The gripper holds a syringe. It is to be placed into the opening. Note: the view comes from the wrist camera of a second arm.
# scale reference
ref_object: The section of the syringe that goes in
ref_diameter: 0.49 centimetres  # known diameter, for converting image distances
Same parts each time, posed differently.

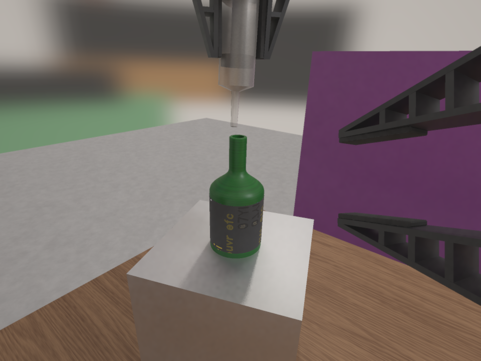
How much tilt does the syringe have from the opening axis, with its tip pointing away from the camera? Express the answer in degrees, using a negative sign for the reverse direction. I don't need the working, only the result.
-4.1
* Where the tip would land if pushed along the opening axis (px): [233, 136]

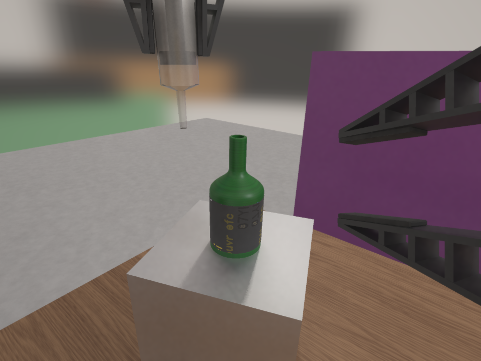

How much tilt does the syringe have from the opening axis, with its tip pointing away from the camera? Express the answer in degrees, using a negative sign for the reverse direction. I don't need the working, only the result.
-0.3
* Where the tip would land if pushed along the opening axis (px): [184, 139]

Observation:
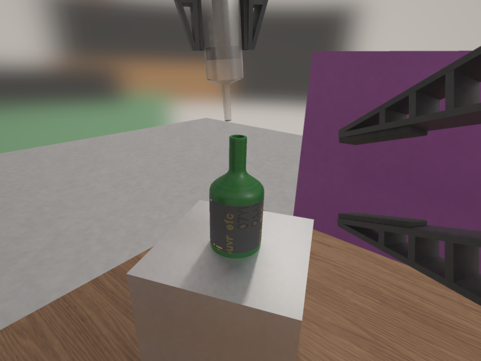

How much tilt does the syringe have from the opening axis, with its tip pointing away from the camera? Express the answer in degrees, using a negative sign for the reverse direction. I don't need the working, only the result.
1.0
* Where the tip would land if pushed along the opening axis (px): [227, 137]
